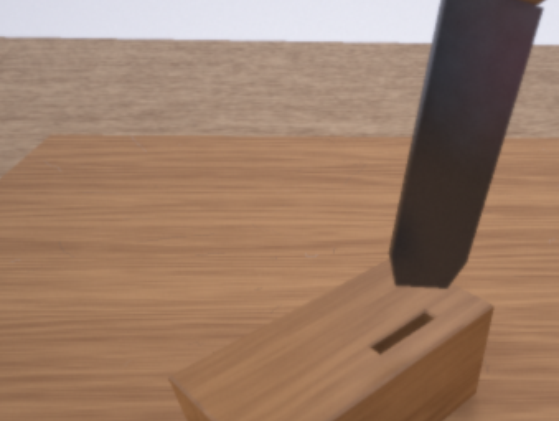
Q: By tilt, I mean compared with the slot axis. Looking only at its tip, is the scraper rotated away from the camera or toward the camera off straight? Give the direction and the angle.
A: Toward the camera, 12°
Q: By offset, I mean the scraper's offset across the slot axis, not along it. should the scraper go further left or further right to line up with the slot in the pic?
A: further left
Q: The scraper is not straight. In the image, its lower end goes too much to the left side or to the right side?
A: left
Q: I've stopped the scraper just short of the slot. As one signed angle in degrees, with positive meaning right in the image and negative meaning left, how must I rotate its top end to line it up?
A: -10°
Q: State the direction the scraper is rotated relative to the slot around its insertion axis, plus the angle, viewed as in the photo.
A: clockwise, 28°
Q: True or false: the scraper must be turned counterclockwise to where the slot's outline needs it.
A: True
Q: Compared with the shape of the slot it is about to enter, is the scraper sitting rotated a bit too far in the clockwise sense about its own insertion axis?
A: Yes
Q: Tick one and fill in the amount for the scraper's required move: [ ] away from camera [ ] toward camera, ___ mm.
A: Away from camera, 1 mm
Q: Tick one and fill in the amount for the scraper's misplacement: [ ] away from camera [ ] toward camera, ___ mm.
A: Toward camera, 1 mm
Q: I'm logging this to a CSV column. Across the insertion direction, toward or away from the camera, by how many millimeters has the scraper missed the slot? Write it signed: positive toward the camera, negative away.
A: 1
